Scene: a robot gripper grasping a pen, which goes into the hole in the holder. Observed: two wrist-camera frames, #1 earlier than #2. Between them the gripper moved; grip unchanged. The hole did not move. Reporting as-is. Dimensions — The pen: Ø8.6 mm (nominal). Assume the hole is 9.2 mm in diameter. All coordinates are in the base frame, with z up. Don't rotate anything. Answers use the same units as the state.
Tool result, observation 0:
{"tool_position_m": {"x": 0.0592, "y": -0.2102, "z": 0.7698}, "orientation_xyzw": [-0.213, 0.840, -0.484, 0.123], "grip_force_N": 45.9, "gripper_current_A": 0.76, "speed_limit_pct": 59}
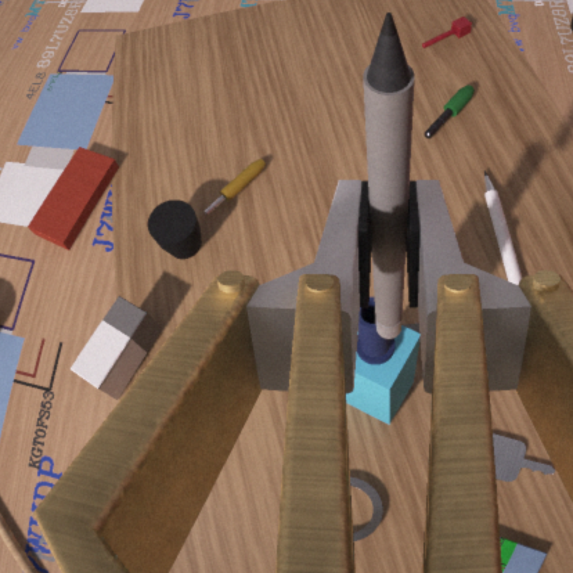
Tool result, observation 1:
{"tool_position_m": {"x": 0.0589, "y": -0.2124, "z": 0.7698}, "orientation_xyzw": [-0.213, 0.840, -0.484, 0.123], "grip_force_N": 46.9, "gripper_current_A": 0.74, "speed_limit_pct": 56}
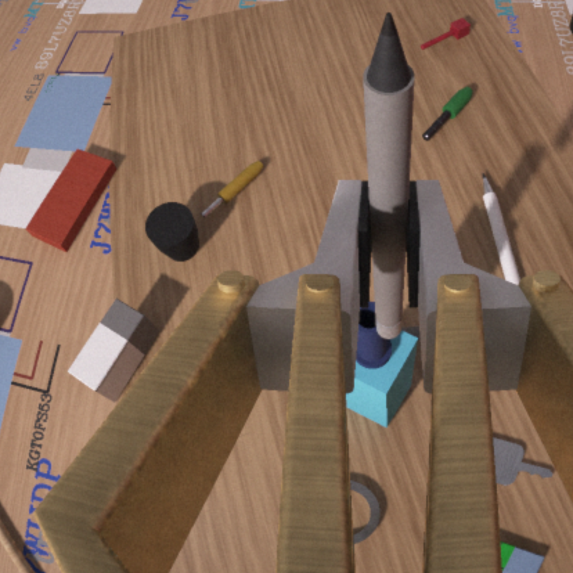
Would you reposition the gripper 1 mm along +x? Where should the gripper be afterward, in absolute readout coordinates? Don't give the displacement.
{"x": 0.0599, "y": -0.2124, "z": 0.7698}
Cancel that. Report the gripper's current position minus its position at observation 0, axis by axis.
{"x": -0.0003, "y": -0.0022, "z": 0.0000}
